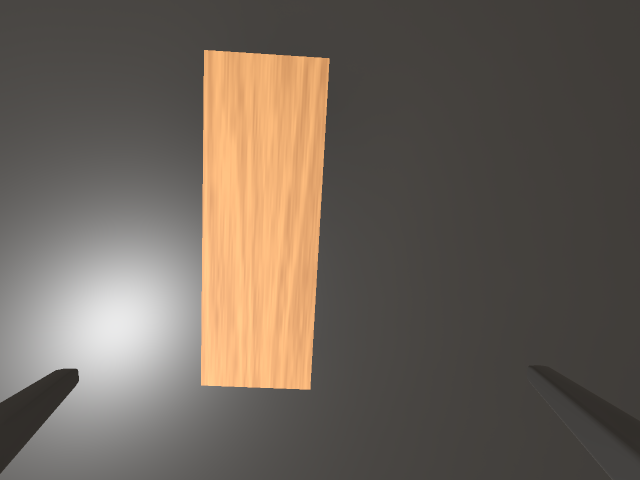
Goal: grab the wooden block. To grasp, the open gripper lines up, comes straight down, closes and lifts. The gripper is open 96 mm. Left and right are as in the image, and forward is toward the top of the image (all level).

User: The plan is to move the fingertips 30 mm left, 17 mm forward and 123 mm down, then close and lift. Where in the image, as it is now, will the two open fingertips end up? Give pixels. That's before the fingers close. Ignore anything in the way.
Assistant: (136, 214) and (344, 214)

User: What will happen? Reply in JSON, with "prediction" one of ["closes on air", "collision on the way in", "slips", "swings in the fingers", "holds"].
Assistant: {"prediction": "holds"}

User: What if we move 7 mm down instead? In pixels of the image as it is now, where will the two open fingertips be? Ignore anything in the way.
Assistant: (93, 361) and (513, 358)

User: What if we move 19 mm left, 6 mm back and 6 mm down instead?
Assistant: (10, 387) and (433, 383)

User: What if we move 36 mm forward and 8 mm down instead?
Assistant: (78, 200) and (525, 201)

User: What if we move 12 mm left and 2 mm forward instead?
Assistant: (19, 368) and (472, 365)

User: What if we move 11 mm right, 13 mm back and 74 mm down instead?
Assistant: (207, 313) and (463, 312)
